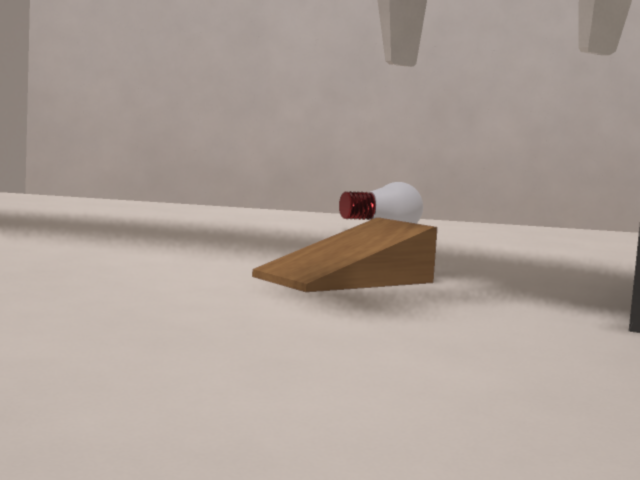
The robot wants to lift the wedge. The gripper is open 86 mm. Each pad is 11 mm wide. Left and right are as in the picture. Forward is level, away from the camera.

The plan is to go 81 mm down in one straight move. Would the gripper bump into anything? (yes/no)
yes
